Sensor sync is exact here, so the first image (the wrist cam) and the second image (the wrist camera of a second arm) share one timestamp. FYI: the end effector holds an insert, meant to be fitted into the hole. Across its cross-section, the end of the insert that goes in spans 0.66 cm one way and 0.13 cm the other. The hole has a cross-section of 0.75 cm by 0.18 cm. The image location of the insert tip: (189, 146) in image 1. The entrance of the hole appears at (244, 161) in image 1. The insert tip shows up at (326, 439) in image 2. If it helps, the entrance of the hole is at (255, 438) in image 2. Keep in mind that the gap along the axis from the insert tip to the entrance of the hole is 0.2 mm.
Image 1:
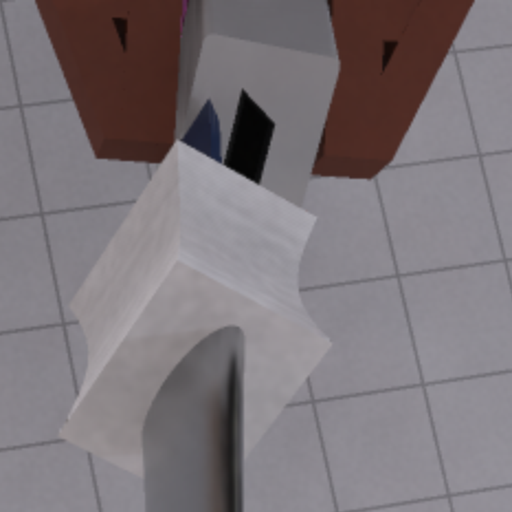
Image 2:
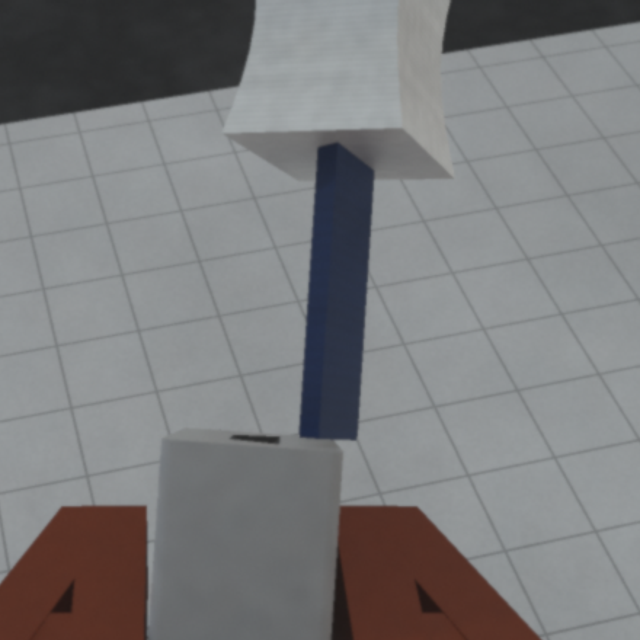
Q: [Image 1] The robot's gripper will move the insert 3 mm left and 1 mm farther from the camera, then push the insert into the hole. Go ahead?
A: Not yet. That move goes the wrong way. Twist the insert 19° counterclockwise, as seen from its back end. Move the insert 3 mm right and 1 mm farther from the camera. Then push it straight in.
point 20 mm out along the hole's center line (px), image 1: (258, 326)
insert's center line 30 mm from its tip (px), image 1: (193, 430)
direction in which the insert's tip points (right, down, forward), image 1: [0.03, -0.61, 0.79]
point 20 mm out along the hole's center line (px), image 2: (282, 37)
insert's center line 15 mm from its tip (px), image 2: (345, 136)
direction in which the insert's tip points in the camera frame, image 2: [-0.07, 1.00, -0.04]
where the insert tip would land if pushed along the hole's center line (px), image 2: (325, 443)
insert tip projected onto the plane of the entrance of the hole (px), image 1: (189, 144)
